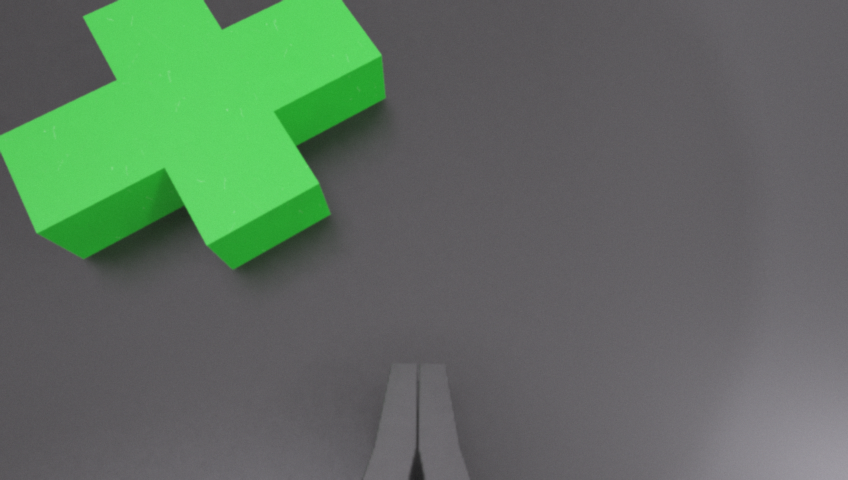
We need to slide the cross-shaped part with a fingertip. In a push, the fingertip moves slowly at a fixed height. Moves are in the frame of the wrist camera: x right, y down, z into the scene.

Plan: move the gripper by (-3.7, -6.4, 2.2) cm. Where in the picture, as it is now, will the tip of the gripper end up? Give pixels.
(271, 125)

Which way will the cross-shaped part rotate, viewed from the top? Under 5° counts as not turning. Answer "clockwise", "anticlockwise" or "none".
anticlockwise
